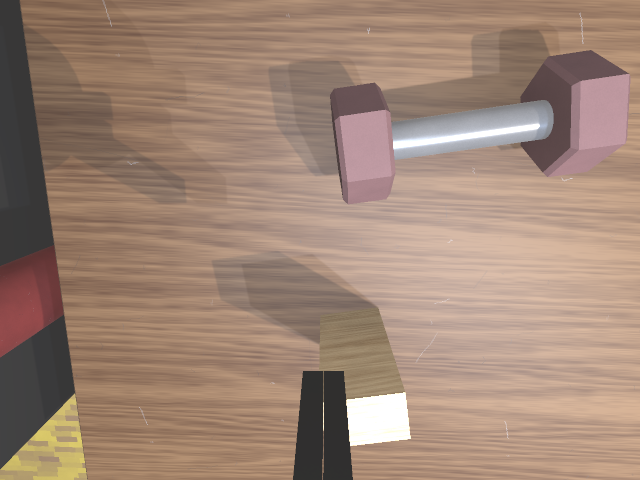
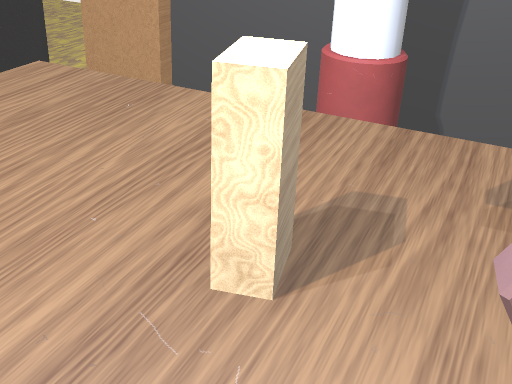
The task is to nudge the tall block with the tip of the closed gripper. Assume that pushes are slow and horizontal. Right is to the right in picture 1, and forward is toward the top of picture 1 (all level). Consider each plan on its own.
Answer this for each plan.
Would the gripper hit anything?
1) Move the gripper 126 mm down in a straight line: No.
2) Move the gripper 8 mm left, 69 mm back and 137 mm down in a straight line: Yes.
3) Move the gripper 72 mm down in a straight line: No.
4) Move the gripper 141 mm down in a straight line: Yes.
